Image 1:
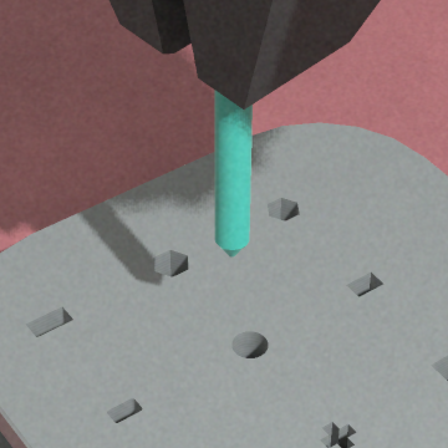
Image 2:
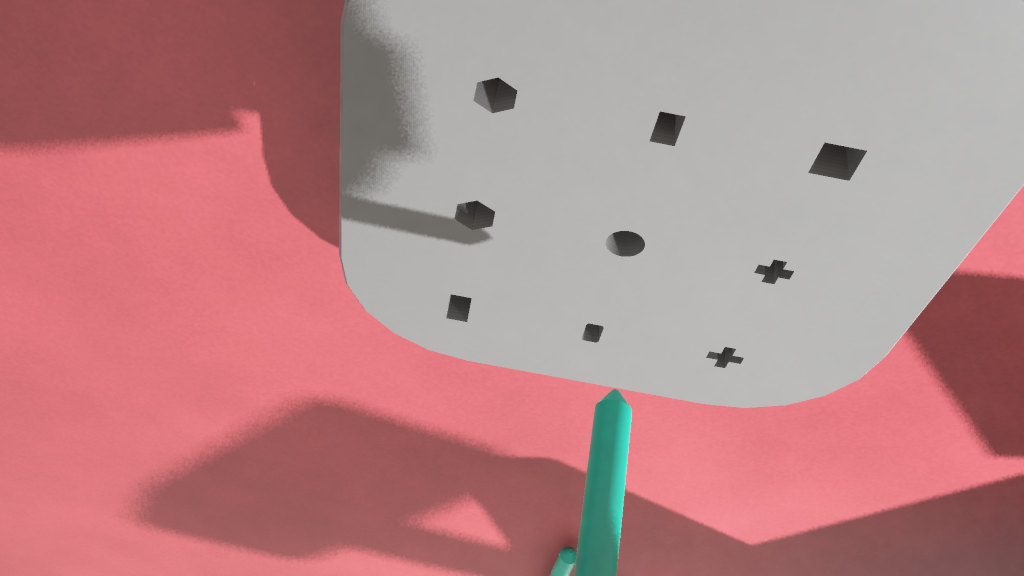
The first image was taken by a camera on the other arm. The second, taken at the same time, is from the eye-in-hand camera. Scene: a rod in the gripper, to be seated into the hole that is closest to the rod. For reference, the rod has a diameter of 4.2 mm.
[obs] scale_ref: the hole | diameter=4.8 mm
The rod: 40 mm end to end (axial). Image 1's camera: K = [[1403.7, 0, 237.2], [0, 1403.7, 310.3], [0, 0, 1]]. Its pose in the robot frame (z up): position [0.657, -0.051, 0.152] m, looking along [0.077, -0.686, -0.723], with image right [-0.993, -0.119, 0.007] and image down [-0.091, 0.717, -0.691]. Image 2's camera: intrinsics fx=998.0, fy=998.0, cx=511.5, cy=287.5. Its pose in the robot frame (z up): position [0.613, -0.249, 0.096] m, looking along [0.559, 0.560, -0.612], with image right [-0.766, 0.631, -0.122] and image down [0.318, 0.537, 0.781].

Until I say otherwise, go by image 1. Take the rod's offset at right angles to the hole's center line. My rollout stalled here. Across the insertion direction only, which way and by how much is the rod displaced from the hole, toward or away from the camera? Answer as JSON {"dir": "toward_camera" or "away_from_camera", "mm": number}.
{"dir": "toward_camera", "mm": 2.7}
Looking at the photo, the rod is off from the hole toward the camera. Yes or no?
Yes
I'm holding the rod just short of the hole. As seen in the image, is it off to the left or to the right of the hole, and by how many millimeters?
To the left, 2.4 mm
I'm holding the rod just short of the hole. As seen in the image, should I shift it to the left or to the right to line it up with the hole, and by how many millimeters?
To the right, 2.4 mm
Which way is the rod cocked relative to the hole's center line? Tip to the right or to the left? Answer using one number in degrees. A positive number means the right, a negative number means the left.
0
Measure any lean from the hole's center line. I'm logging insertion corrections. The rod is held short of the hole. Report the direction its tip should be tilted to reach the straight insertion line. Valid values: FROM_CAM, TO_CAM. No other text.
FROM_CAM
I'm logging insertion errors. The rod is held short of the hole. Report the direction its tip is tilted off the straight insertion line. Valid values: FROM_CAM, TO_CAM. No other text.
TO_CAM
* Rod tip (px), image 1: (231, 254)
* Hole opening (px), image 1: (250, 344)
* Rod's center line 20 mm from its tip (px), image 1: (233, 118)
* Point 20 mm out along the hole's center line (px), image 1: (252, 234)
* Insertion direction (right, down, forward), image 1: [-0.01, 0.69, 0.72]
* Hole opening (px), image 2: (625, 243)
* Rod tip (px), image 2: (615, 391)
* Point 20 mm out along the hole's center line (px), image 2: (615, 380)
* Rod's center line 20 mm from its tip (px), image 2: (597, 554)
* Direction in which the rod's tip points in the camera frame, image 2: [0.16, -0.75, 0.64]
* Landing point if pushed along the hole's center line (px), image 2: (624, 262)
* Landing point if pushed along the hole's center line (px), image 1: (231, 359)
